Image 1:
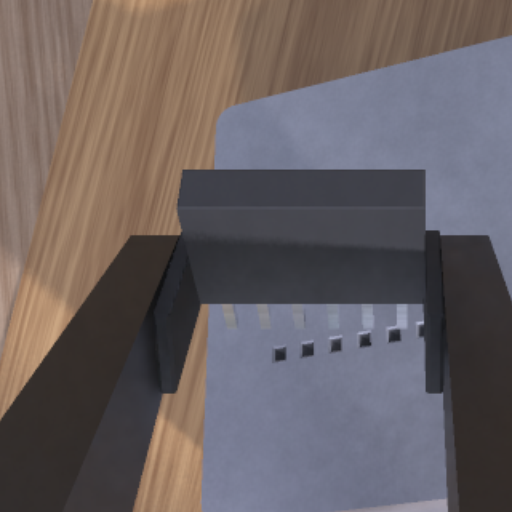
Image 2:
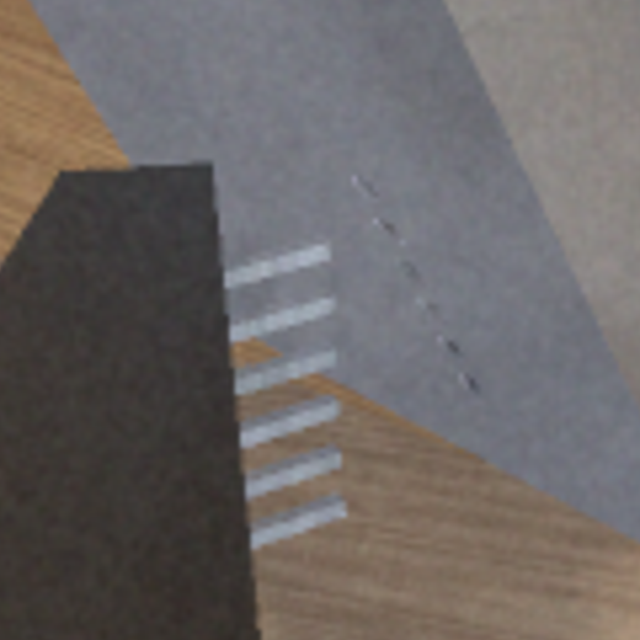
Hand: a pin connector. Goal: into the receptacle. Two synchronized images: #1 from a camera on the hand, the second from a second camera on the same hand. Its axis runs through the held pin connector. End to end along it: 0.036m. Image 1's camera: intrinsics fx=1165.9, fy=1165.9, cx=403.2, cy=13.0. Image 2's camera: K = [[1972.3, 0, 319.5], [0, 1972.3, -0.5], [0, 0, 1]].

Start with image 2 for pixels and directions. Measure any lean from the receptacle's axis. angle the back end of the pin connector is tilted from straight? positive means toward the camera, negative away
+8°

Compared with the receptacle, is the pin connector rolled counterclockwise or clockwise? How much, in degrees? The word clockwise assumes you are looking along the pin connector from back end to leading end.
0°
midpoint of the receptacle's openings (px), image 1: (349, 341)
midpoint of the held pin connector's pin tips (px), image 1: (317, 324)
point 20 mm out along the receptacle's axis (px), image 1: (288, 310)
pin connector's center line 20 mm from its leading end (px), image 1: (309, 253)
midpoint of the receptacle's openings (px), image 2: (420, 291)
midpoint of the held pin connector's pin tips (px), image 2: (333, 379)
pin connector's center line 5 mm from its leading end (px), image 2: (281, 395)
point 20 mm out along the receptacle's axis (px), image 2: (266, 452)
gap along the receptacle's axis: 11 mm
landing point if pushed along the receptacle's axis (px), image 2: (419, 289)
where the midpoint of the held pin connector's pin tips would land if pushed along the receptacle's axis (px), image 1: (350, 341)

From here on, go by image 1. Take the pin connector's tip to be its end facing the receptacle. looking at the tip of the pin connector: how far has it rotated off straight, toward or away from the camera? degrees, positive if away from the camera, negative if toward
+15°
